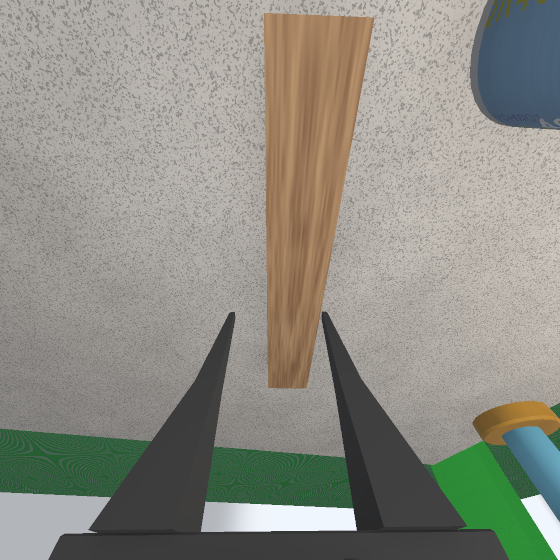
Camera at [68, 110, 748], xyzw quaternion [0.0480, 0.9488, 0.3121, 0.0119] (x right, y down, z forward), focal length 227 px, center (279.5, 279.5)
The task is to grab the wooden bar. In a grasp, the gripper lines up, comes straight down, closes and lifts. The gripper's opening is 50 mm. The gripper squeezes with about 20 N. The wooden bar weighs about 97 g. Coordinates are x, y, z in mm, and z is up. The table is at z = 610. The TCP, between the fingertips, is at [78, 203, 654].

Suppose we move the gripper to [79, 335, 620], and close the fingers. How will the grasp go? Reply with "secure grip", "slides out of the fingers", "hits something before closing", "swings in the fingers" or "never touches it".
secure grip

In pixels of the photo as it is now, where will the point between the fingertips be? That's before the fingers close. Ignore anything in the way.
[289, 380]

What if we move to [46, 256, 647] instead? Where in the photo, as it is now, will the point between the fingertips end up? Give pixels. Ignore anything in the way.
[328, 354]

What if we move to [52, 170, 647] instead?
[321, 254]

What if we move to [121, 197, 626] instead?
[214, 283]

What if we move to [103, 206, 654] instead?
[236, 321]
